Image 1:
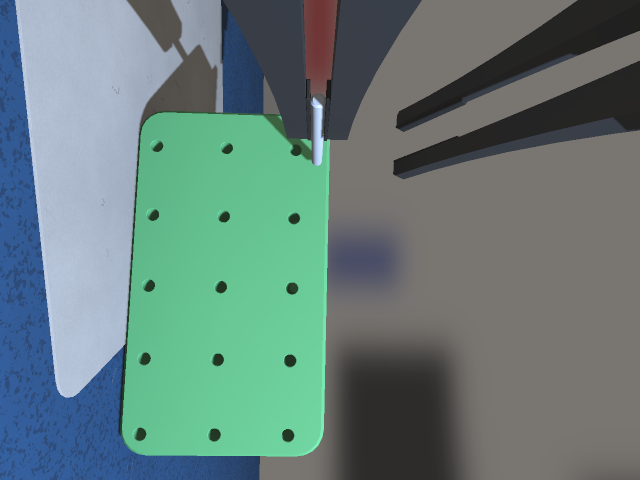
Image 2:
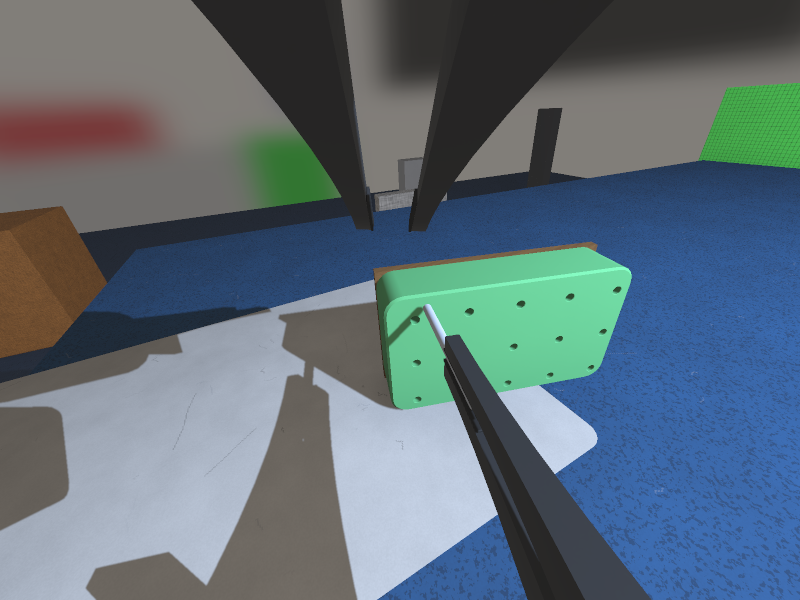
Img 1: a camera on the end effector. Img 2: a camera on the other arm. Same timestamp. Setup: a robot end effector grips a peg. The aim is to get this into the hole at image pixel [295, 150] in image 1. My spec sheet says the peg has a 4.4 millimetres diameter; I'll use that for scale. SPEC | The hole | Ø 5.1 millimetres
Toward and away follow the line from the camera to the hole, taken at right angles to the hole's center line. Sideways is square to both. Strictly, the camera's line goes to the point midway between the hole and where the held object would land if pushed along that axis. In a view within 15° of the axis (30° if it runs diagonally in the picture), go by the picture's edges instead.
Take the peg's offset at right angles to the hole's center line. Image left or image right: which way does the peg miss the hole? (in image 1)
Image right
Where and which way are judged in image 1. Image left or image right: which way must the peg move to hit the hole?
Image left
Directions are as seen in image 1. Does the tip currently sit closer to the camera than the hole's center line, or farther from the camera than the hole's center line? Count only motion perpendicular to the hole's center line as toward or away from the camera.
Closer
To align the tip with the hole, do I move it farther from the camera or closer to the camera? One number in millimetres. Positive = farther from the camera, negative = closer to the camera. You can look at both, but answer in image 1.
6
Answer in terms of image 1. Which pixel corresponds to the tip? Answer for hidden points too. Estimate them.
[316, 161]
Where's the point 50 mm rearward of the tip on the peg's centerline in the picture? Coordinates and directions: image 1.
[317, 118]
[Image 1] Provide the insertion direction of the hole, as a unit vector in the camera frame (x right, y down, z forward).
[-0.04, 0.10, 0.99]
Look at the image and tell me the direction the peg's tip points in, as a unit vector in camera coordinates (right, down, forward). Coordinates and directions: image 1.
[-0.04, 0.10, 0.99]
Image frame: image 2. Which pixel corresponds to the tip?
[426, 307]
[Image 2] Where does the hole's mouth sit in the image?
[415, 320]
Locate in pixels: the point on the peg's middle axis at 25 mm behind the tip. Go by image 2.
[441, 336]
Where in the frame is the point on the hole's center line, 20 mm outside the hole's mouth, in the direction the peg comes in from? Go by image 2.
[424, 343]
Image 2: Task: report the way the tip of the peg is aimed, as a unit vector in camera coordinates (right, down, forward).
[-0.19, -0.49, 0.85]
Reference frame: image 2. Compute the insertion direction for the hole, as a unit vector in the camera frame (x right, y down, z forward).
[-0.19, -0.49, 0.85]
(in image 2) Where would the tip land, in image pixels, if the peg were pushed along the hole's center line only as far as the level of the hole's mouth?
[425, 304]
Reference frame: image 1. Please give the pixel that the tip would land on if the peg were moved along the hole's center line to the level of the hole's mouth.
[316, 162]
